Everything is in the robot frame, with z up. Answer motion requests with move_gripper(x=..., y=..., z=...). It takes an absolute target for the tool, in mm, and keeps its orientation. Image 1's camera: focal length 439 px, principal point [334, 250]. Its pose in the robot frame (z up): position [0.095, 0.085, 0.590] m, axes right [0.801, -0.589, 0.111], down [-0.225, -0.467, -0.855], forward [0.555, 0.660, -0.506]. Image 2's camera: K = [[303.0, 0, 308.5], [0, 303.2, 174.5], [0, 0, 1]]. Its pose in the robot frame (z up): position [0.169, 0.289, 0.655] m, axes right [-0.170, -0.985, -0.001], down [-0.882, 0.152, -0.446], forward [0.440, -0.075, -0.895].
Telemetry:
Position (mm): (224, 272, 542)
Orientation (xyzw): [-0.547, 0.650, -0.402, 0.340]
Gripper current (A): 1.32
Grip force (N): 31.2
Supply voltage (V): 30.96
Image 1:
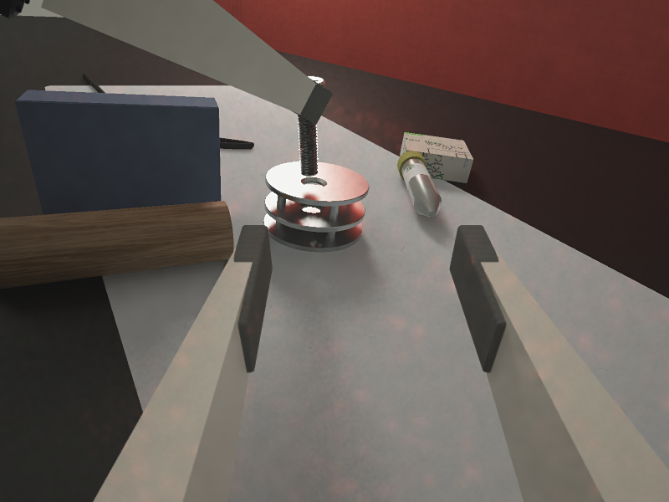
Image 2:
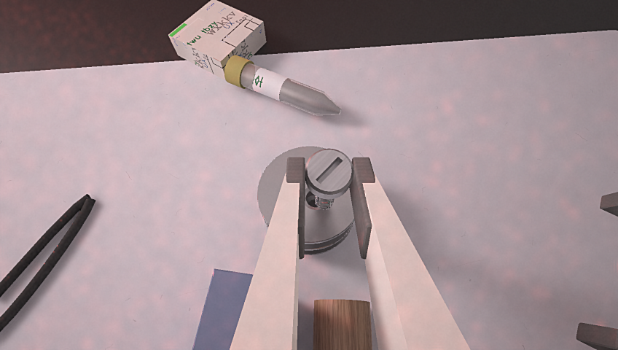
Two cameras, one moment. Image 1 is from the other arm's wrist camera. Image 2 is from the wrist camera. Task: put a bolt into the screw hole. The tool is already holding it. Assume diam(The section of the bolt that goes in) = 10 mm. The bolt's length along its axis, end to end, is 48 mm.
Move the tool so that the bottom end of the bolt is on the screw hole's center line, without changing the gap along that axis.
move_gripper(x=230, y=275, z=542)

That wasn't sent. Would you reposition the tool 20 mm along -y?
move_gripper(x=224, y=252, z=542)
